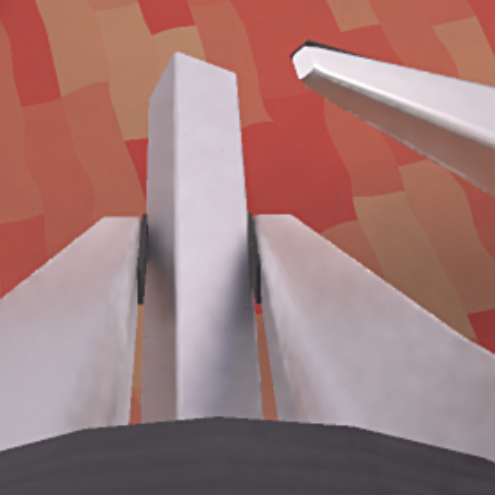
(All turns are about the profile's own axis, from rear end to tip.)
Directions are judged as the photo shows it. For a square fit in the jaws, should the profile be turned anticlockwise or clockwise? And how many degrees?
25° anticlockwise
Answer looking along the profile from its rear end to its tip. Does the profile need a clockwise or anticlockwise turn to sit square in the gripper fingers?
anticlockwise
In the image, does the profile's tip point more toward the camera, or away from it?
away
